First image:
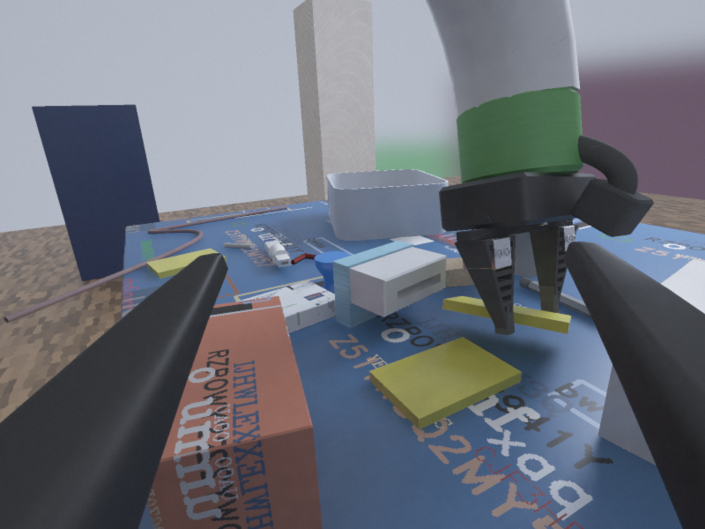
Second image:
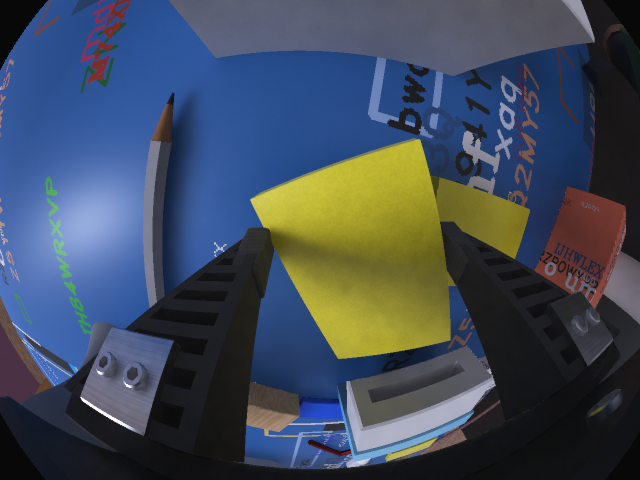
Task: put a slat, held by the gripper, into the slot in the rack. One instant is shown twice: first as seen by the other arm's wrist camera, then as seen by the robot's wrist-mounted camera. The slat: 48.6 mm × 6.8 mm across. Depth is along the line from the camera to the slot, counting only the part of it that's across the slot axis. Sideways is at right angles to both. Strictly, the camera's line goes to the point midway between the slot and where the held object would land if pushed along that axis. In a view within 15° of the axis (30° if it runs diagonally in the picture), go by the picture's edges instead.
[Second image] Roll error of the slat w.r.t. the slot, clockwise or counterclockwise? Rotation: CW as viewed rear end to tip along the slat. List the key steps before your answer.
Across its tip, its midline runs from [339, 353] to [449, 334]
Matched to the slot, that would run from [340, 367] to [442, 321]
So it's rolled about 20° clockwise
=> clockwise

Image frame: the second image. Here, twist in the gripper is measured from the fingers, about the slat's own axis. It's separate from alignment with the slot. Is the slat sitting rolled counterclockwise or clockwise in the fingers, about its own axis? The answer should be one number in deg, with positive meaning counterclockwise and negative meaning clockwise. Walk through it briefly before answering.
Across its tip, its midline runs from [339, 353] to [449, 334]
Square in the fingers, that would run from [339, 362] to [445, 325]
So it's rolled about 13° clockwise
=> -13

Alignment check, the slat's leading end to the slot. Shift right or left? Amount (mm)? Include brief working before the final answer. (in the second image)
Tip at [393, 346], slot at [419, 382]
Gap along the axis ≈ 20.4 mm
Pushed straight in, it lands at [387, 373]
Its miss has a component of 33.2 px left
Scale that way ≈ 2.04 px/mm
Offset = 33.2 / 2.04 = 16.3 mm
=> 16.3 mm right

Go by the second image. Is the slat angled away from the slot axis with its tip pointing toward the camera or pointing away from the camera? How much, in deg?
10° away

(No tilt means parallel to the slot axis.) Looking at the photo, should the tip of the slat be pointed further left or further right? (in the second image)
It should be pointed further left.
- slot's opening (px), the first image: [420, 286]
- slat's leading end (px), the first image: [452, 302]
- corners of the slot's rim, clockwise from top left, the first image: [397, 291], [440, 272], [440, 281], [397, 301]
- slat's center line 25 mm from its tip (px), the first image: [488, 308]
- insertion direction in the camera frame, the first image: [-0.66, -0.22, 0.71]
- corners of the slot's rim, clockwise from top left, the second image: [367, 389], [457, 360], [464, 370], [372, 403]
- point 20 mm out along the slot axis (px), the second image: [429, 356]
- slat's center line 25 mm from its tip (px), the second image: [380, 306]
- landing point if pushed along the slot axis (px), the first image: [430, 294]

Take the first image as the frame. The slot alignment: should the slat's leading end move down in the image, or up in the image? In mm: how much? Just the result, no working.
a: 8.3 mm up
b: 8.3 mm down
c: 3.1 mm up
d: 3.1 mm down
c
